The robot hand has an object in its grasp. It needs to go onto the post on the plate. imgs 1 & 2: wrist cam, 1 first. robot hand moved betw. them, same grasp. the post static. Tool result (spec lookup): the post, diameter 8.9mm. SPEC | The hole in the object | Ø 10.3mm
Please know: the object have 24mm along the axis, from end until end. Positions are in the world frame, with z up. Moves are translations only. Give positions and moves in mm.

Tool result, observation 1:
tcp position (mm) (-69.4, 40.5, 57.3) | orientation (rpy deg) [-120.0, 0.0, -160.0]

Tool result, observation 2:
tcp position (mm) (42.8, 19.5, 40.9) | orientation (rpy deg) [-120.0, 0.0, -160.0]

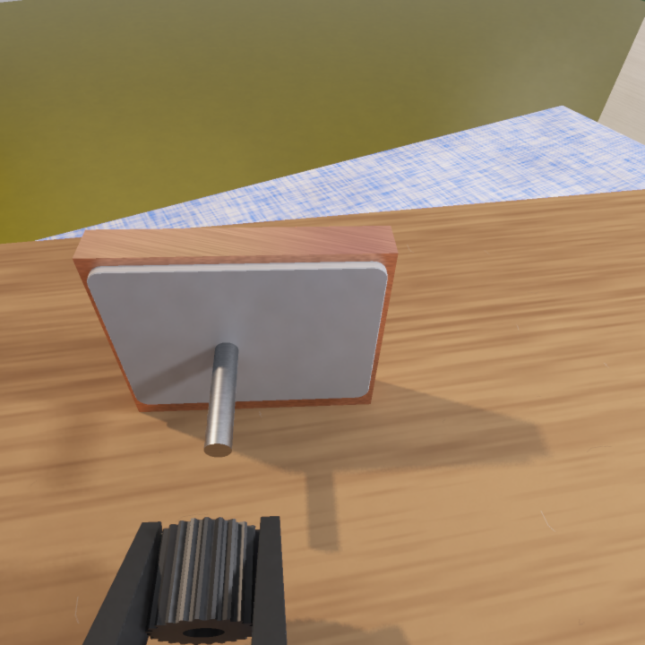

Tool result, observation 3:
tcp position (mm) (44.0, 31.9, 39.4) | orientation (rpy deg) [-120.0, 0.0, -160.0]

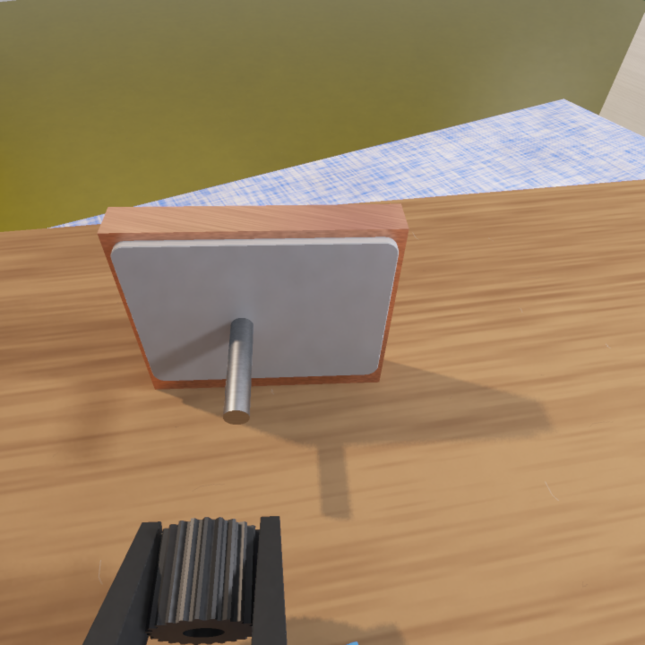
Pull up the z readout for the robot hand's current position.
39.4 mm
